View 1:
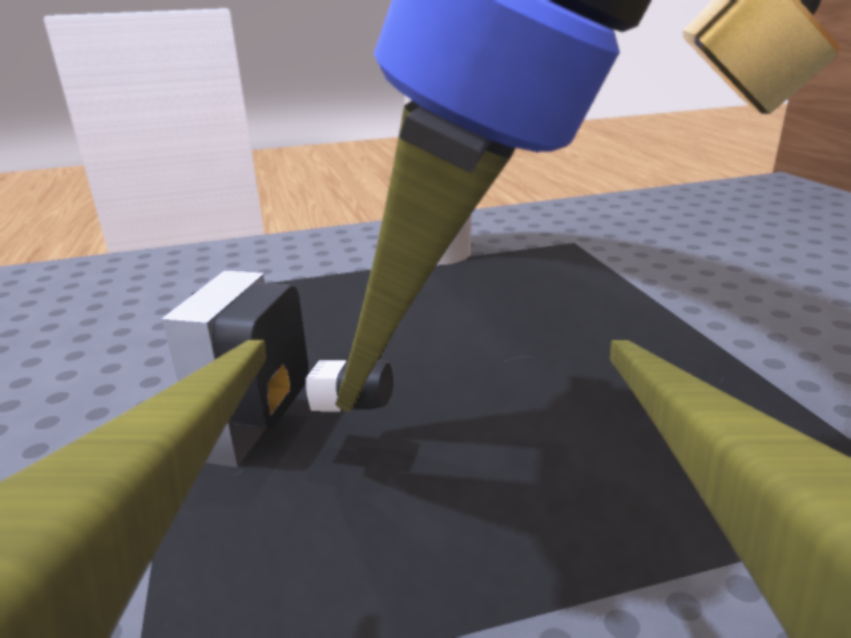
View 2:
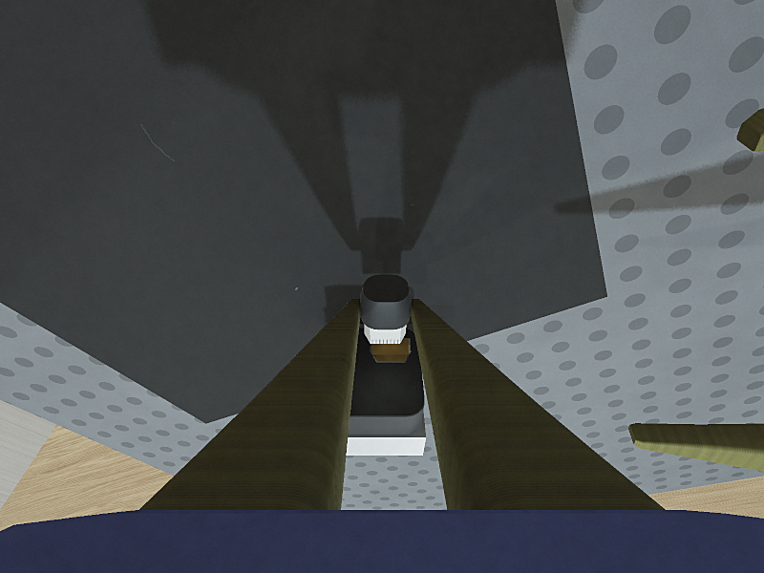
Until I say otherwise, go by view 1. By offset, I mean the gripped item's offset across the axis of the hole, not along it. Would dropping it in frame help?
Yes
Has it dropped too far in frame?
No
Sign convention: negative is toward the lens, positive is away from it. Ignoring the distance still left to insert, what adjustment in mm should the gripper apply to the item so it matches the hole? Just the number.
-1.5
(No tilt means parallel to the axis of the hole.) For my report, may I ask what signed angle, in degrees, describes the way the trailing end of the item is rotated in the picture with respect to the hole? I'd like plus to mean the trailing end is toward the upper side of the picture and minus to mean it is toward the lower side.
+5°
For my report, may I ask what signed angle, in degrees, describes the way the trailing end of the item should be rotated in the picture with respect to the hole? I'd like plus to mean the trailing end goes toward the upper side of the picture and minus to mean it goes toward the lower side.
-5°
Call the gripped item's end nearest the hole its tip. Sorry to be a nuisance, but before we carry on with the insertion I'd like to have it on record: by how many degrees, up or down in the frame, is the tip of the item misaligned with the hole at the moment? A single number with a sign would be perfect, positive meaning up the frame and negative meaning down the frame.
-5°
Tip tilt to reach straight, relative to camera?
3° toward the camera.
